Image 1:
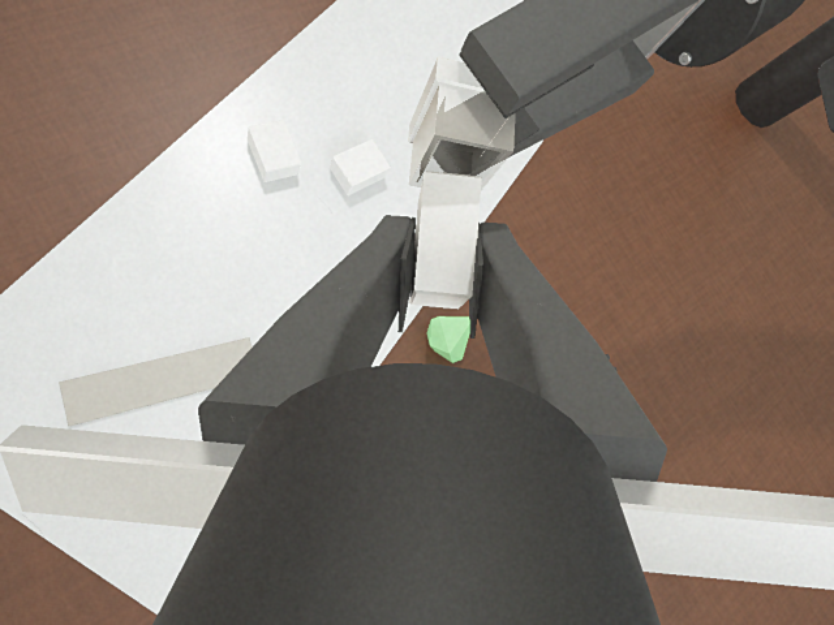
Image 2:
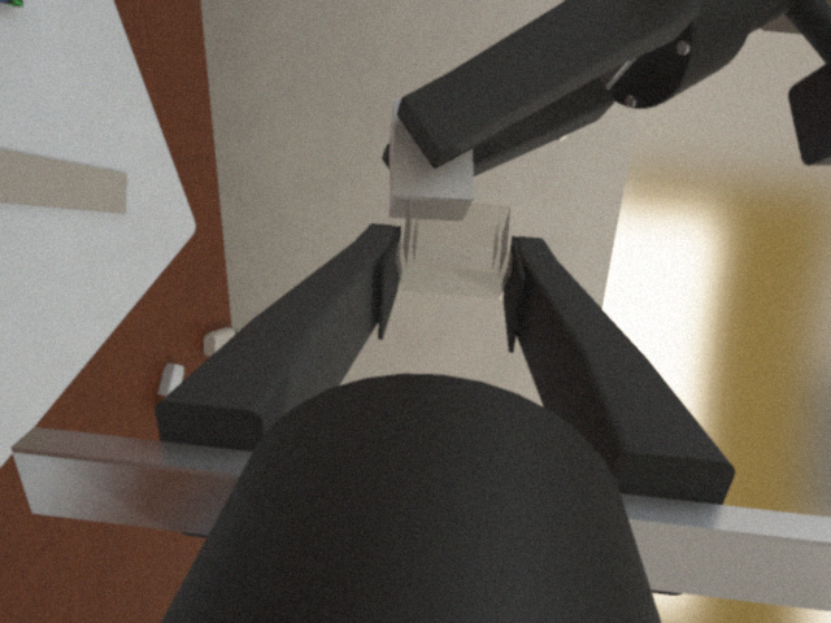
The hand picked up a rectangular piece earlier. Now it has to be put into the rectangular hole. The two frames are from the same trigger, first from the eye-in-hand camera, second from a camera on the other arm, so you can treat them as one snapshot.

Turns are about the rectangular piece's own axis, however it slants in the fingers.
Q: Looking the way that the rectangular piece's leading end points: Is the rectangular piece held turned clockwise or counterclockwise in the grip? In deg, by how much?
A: clockwise, 5°

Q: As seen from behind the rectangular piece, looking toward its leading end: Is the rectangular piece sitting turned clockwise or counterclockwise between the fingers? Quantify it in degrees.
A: clockwise, 5°

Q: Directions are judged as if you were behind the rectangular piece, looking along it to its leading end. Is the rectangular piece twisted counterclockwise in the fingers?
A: no

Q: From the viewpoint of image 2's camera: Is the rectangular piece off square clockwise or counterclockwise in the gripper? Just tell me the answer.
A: counterclockwise
